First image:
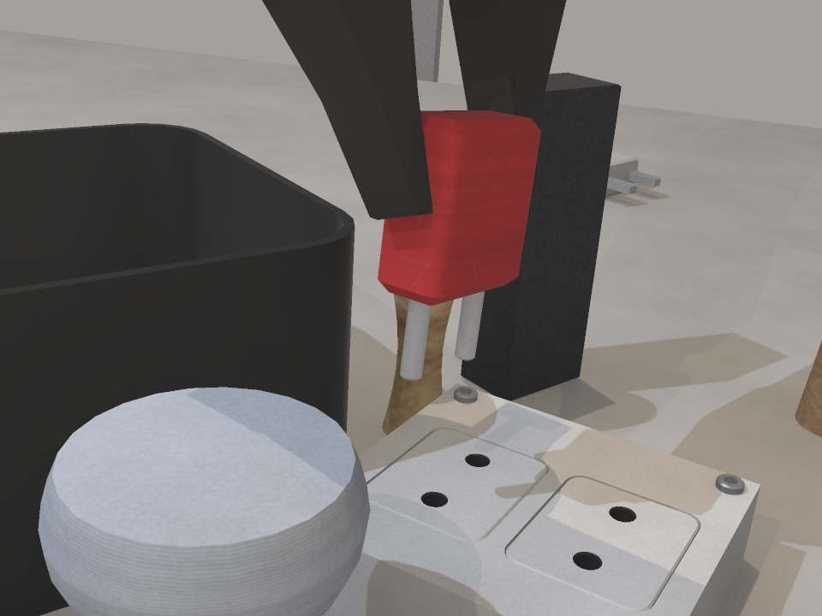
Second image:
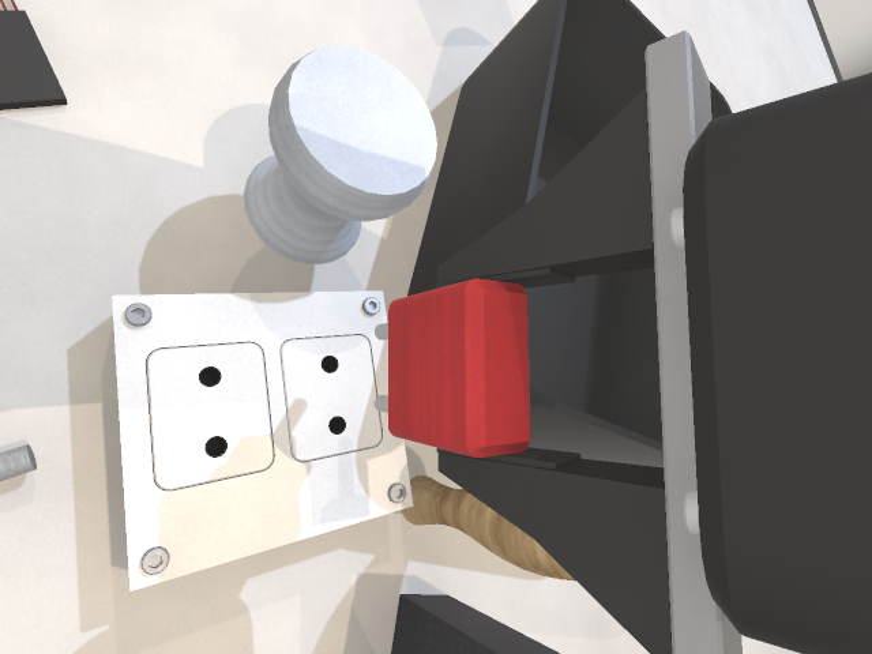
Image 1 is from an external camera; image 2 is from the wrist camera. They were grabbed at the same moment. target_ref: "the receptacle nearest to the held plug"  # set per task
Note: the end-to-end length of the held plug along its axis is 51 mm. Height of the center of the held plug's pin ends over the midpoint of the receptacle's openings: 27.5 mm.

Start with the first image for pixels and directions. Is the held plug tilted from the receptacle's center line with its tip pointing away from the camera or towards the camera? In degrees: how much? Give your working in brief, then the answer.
If it were straight, the held plug would be seen about 64° from end-on
It's seen about 70° from end-on
Its tail end leans 70 - 64 = 6° away from the camera, so its tip points towards the camera
Answer: Towards, 6 degrees
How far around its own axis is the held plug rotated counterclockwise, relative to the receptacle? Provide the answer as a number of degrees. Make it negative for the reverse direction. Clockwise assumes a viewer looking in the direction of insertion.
-6
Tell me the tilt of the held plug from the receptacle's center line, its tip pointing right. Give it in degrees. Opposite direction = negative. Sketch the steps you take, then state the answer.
Tip at [438, 367]
50 mm back along its center line: [472, 119]
If it were straight, that would be at [458, 122]
The difference has a component of 13.5 px right
At about 5.39 px/mm, that's 13.5 / 5.39 = 2.5 mm
Its tail end leans asin(2.5 / 50) = 3° that way, so its tip points left
Answer: -3
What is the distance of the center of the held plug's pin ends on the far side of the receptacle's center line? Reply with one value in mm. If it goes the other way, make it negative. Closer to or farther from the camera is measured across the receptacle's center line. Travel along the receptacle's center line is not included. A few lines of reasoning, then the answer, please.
The first image: tip at [438, 367], receptacle at [456, 479]
The second image: tip at [380, 367], receptacle at [333, 394]
Let g be the gap along the axis, d the offset away from the first image's camera, and s the offset to the right in the first image
s ≈ -5.8 mm
In the first image it looks 21.9 mm out along the axis: 0.84 g + 0.54 d + 0.01 s = 21.9
In the second image it looks -4.3 mm across the axis (down is positive): 0.92 d + 0.39 s = -4.3
Solving: g = 27.6 mm, d = -2.2 mm
Answer: -2.2
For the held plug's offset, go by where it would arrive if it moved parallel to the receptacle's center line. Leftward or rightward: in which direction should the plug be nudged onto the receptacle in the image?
Rightward
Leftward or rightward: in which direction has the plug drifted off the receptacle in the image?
Leftward
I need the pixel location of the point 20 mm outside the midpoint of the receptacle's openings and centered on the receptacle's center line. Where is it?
[464, 397]
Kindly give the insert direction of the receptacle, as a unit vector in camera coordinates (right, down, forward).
[-0.06, 0.92, 0.39]
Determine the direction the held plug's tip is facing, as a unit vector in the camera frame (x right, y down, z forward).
[-0.12, 0.95, 0.29]
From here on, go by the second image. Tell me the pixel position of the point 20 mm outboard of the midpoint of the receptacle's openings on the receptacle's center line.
[358, 389]
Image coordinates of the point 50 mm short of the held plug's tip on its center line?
[503, 366]
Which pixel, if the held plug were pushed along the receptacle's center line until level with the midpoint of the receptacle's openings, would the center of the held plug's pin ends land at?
[344, 378]
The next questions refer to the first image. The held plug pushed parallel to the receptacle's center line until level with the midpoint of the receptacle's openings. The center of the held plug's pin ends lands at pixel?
[429, 482]
